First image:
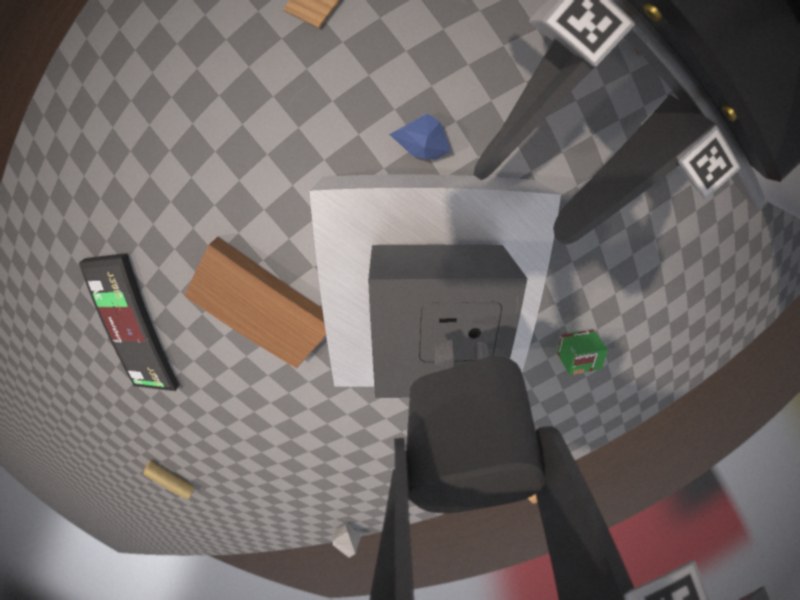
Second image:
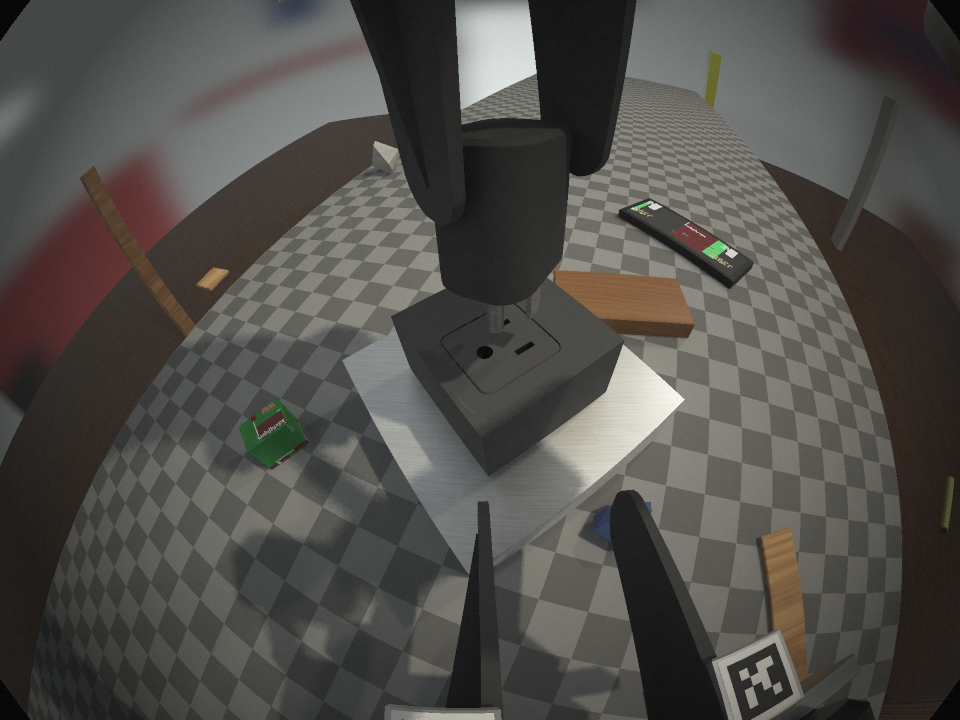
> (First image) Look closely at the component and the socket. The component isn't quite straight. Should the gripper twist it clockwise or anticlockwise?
clockwise
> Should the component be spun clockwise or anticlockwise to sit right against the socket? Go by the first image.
clockwise
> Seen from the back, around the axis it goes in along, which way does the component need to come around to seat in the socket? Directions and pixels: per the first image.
Clockwise
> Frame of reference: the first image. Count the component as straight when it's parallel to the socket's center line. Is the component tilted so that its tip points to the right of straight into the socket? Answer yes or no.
yes
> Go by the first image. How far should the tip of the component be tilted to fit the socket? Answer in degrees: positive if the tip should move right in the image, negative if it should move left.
-7°
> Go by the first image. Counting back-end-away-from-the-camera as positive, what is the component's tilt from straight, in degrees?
3 degrees
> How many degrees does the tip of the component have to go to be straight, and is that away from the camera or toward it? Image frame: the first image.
3°, away from the camera
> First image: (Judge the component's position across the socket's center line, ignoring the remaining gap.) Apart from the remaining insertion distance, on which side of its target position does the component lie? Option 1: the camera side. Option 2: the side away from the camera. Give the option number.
1
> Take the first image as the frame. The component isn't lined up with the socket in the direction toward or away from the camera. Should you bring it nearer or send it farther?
Farther
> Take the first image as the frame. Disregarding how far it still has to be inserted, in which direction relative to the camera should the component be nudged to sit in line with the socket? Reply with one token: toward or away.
away
